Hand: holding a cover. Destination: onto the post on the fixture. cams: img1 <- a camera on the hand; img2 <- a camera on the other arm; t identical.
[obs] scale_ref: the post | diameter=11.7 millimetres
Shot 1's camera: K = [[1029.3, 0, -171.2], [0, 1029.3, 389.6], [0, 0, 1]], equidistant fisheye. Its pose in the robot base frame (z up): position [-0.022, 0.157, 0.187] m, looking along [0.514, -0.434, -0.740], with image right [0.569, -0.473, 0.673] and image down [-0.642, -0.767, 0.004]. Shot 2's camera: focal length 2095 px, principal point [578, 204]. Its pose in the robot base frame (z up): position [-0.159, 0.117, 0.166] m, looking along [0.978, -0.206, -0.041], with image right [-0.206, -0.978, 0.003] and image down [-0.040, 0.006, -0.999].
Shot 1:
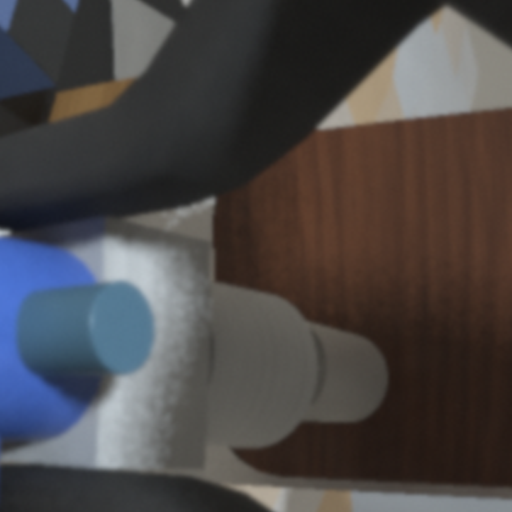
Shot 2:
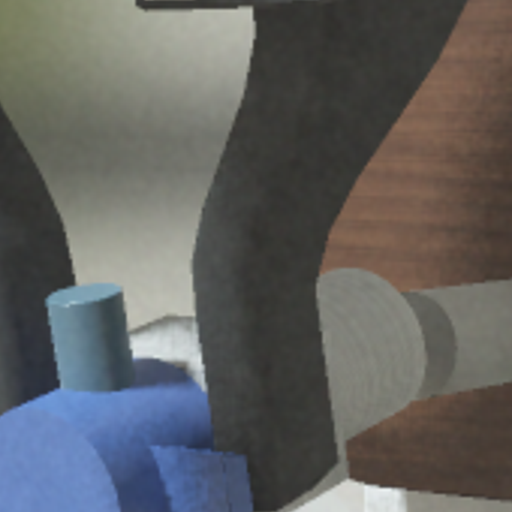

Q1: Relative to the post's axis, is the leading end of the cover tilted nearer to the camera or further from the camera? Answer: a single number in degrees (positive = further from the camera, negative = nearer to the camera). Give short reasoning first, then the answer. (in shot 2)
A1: If it were straight, the cover would be seen about 37° from end-on
It's seen about 41° from end-on
Its rear end leans 41 - 37 = 4° further from the camera, so its leading end points nearer to the camera
Final answer: -4
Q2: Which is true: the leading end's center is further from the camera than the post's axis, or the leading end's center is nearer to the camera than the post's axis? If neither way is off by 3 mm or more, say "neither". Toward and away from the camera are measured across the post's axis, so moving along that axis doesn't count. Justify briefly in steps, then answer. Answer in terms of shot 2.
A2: Shot 2: leading end at [363, 341], post at [411, 345]
Shot 1: leading end at [256, 370], post at [280, 367]
Let g be the gap along the axis, d the offset away from shot 2's camera, and s the offset downward in shot 2
s ≈ -1.2 mm
In shot 2 it looks 4.9 mm out along the axis: 0.58 g + 0.82 d = 4.9
In shot 1 it looks 0.7 mm across the axis (down is positive): -0.95 d + 0.32 s = 0.7
Solving: g = 10.1 mm, d = -1.1 mm
Final answer: neither
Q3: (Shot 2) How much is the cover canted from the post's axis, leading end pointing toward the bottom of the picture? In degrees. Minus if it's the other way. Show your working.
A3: Leading end at [363, 341]
30 mm back along its center line: [168, 439]
If it were straight, that would be at [167, 371]
The difference has a component of 67.5 px toward the bottom of the picture
At about 10.98 px/mm, that's 67.5 / 10.98 = 6.1 mm
Its rear end leans asin(6.1 / 30) = 12° that way, so its leading end points toward the top of the picture
Final answer: -12
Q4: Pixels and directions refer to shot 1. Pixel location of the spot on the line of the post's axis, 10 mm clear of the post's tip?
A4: [244, 362]
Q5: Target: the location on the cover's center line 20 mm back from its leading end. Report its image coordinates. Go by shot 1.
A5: [127, 354]
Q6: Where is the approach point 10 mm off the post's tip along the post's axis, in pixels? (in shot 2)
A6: [356, 354]
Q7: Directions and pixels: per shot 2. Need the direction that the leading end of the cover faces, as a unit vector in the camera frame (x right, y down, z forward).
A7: [0.51, -0.24, 0.82]
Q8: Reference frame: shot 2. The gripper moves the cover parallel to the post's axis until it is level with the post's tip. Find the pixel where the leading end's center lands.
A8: [418, 333]
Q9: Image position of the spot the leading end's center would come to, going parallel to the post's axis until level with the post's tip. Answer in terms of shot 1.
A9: [291, 375]
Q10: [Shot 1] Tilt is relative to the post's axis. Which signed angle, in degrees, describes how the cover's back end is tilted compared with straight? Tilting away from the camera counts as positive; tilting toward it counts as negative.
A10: +12°
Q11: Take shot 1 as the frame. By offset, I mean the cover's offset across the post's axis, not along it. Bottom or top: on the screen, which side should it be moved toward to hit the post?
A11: top
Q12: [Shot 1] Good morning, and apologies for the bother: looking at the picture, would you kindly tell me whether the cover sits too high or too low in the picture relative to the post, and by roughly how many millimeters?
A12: Too low, by 0.7 mm
